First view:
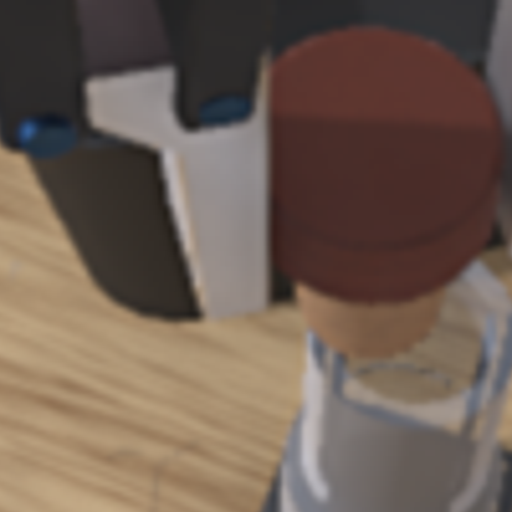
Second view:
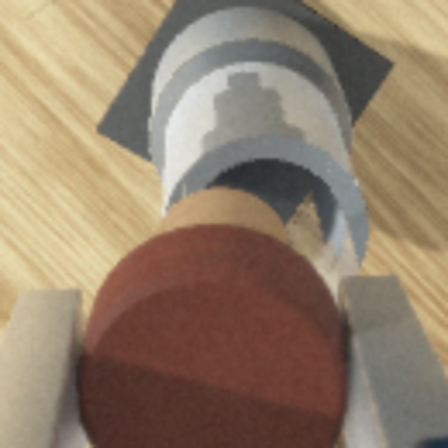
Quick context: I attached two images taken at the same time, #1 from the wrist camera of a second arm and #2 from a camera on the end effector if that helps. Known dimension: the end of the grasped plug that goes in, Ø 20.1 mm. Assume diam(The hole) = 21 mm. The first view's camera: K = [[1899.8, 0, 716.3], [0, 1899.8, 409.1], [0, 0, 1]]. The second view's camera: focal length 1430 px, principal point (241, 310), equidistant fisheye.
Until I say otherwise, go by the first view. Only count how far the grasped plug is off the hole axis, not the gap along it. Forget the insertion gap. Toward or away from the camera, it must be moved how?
Away from the camera

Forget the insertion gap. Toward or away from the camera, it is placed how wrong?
Too much toward the camera

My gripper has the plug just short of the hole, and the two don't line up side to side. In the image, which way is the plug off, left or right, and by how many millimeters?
Left, 6 mm

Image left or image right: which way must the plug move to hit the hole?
Image right

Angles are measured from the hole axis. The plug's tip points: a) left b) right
b

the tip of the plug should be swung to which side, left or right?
left

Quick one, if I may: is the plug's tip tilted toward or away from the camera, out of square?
Away
